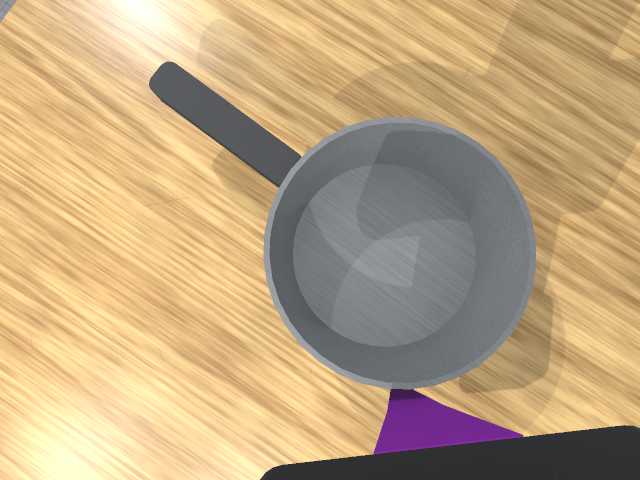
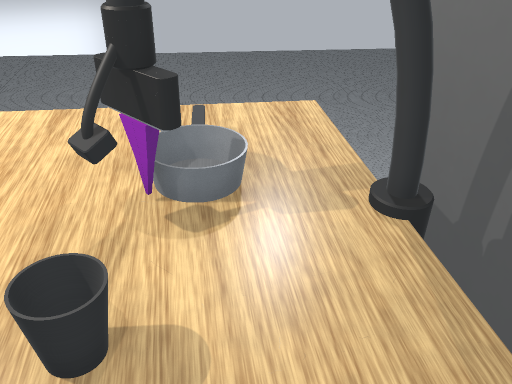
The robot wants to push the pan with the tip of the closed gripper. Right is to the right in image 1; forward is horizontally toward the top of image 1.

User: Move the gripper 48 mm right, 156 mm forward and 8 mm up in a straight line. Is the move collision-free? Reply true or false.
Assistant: false
